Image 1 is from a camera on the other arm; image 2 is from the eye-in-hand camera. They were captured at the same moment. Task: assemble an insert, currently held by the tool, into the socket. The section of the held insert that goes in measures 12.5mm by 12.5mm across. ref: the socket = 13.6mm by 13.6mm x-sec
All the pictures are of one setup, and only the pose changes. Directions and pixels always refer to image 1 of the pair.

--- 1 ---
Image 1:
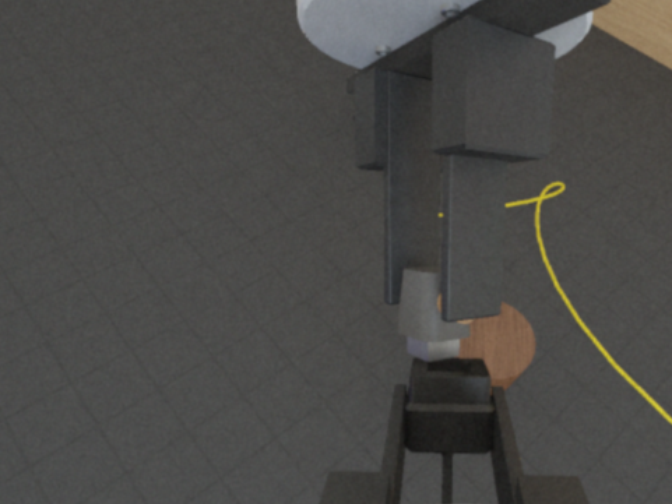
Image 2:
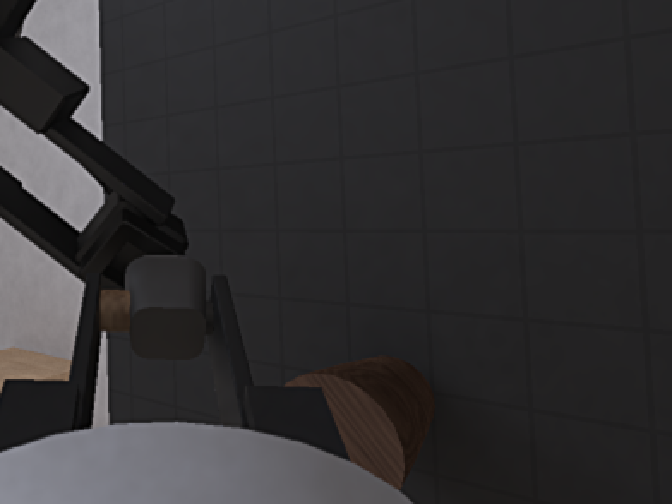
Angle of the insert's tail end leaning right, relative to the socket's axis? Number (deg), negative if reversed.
0
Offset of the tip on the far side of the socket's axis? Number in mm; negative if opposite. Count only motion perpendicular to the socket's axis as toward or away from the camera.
8
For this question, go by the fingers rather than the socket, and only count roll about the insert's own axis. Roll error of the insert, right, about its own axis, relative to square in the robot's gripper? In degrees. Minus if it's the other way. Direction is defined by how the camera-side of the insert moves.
0
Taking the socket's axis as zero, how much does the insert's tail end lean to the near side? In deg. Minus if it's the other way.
3
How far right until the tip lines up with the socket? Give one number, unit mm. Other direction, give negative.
5
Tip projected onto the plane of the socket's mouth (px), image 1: (432, 360)
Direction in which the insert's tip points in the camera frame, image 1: [-0.01, 0.98, 0.20]

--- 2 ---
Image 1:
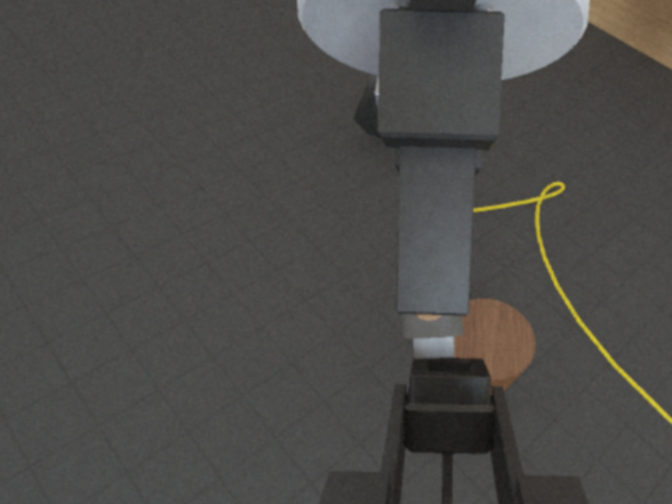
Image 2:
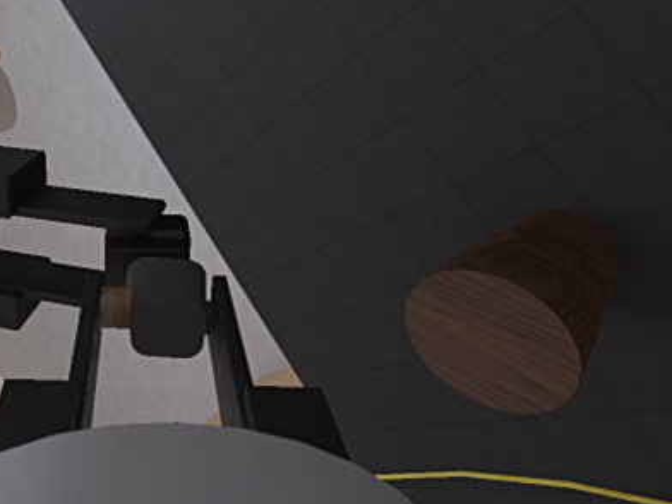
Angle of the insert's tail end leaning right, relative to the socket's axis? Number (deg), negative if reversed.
-4
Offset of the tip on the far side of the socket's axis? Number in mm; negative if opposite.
5
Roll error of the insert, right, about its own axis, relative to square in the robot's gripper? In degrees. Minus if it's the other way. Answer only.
-2
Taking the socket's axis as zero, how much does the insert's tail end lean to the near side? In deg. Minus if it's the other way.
1
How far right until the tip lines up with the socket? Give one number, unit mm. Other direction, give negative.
5
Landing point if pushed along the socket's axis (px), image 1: (434, 361)
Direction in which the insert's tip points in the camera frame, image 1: [0.06, 0.99, 0.16]

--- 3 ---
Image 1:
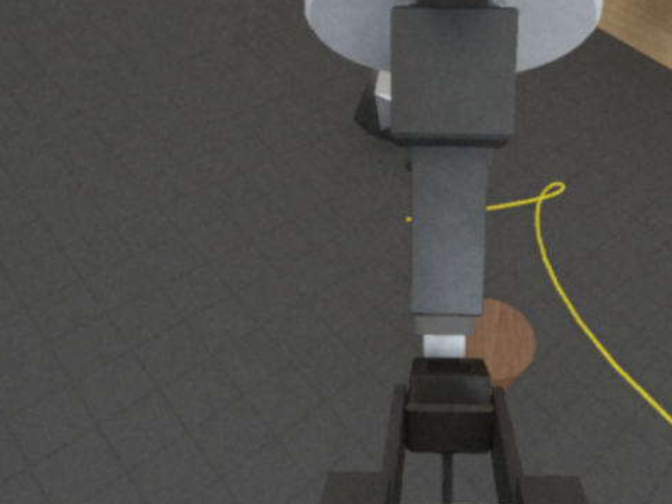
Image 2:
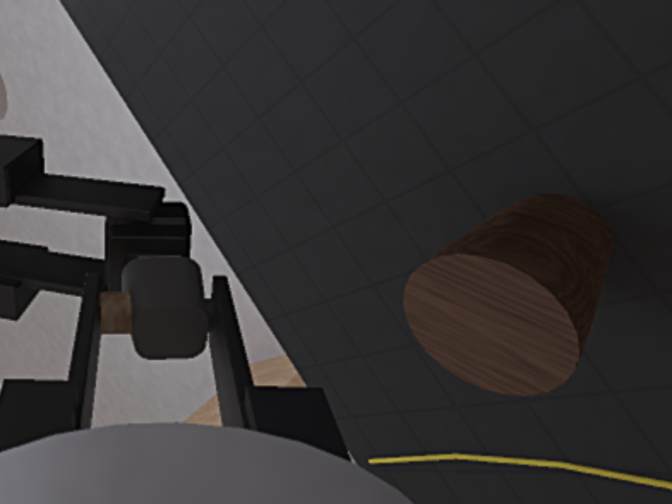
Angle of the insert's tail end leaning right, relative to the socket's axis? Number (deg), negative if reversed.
0
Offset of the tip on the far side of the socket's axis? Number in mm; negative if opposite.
3
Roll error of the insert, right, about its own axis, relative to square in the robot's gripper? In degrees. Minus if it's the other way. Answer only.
0
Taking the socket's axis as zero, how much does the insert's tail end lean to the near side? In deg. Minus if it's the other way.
-4
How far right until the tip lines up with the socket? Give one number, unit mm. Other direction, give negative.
2
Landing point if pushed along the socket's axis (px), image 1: (443, 363)
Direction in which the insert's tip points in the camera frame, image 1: [-0.01, 1.00, 0.08]

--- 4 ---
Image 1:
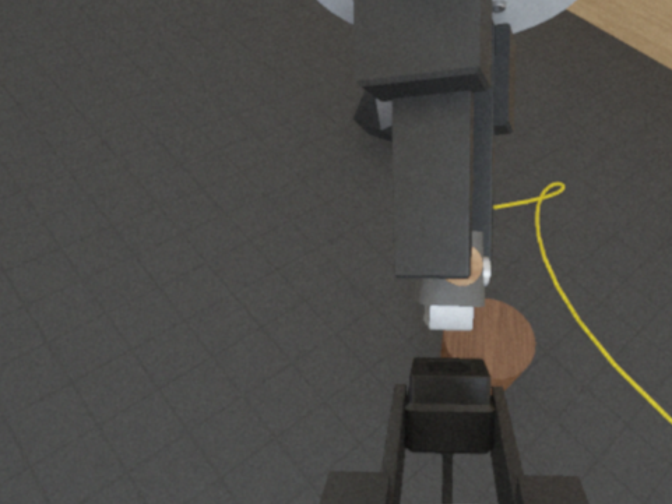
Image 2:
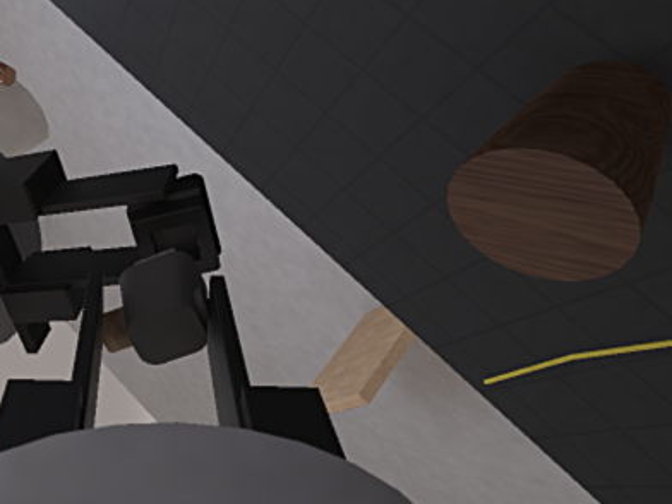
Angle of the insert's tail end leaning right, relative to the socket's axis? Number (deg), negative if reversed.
2
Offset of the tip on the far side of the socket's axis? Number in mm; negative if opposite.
-5
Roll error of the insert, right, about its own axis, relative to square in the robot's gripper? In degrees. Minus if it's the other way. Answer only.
25
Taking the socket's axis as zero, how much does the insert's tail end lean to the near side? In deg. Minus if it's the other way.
0
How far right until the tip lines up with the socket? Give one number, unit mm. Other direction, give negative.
1
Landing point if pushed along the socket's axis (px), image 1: (446, 369)
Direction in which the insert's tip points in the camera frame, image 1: [-0.05, 0.99, 0.15]
